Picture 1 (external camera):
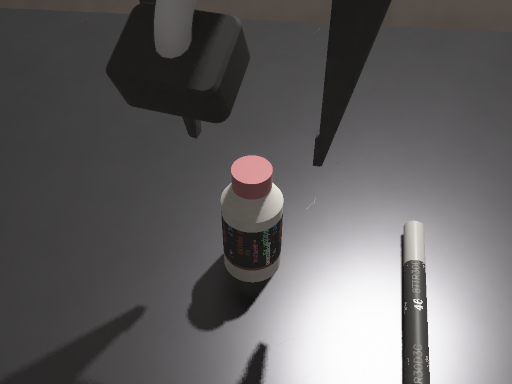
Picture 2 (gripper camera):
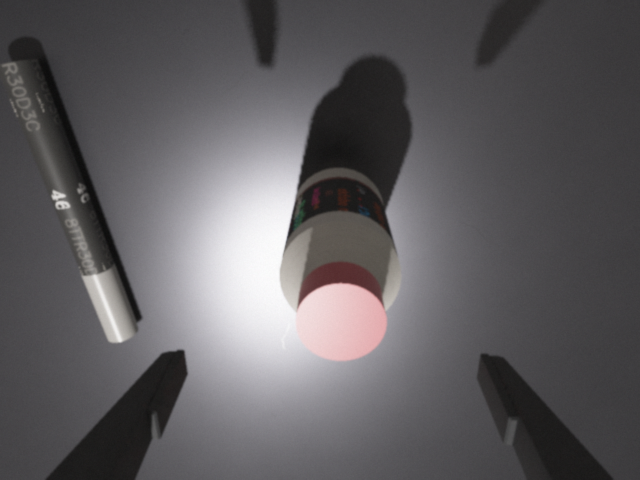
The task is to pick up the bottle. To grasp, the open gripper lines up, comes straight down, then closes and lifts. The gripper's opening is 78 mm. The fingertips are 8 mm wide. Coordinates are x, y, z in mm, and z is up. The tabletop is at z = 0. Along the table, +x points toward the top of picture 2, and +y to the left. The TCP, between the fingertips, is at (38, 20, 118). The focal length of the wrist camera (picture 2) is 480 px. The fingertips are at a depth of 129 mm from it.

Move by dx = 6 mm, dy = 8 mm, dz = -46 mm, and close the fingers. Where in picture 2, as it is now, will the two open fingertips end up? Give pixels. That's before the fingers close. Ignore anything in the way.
(199, 265) and (421, 267)

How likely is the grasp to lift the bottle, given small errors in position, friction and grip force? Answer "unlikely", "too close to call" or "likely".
too close to call

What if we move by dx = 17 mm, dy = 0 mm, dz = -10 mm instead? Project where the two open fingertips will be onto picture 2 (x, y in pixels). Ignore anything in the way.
(189, 289) and (476, 292)

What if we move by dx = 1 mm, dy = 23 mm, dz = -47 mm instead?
(158, 274) and (376, 276)
